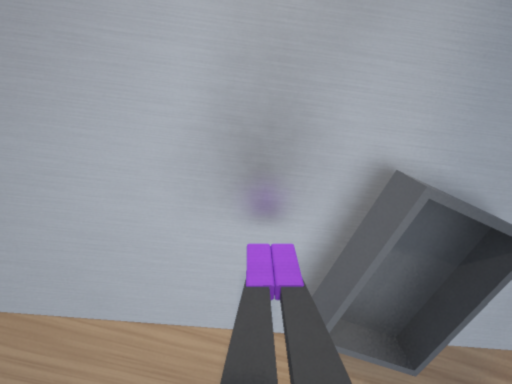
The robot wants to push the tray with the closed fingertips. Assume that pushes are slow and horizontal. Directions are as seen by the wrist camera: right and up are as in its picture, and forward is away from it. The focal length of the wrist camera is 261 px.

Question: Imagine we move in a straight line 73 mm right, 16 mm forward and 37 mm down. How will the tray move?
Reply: It slides, and turns counterclockwise by about 30° (seen from above).

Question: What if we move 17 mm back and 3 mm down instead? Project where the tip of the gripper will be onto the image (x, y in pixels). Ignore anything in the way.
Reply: (272, 268)

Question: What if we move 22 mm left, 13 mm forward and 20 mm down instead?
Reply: (226, 283)

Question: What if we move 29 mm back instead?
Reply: (274, 268)
